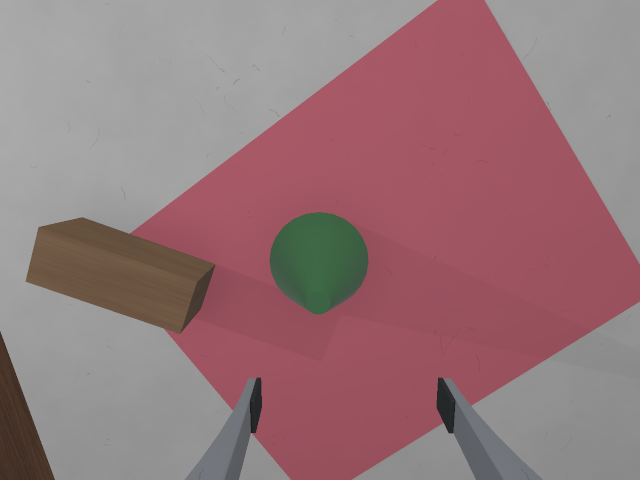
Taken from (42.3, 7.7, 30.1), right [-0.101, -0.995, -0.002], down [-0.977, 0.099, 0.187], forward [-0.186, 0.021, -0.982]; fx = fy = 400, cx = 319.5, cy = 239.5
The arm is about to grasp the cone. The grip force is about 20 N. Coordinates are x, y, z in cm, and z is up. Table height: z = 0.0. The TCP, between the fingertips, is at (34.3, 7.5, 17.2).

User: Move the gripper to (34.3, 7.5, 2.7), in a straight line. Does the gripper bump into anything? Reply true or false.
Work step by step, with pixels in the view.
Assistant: Path of the gripper's tip: (349, 392) to (335, 277)
Height above the table: 17.2 cm to 2.7 cm
After 11.7 cm, a finger hits the cone at (287, 281).
Answer: true

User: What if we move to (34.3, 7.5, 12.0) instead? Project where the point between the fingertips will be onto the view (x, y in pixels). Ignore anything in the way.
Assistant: (341, 331)
